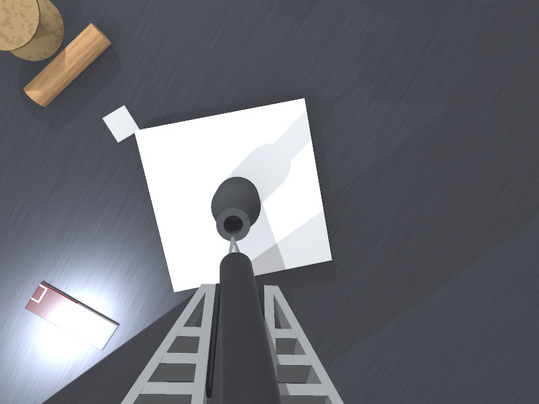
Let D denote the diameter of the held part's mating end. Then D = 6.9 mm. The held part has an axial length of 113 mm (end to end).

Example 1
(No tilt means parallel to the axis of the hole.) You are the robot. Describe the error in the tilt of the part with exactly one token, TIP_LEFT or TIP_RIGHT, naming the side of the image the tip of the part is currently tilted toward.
TIP_LEFT

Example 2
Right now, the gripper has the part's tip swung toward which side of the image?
Left

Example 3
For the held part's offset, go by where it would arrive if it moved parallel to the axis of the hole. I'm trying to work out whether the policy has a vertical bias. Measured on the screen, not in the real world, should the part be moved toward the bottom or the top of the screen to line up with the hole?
Top

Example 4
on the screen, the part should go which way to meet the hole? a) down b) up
b

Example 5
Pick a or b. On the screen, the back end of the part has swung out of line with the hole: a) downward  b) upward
a

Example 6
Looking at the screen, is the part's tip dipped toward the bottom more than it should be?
No
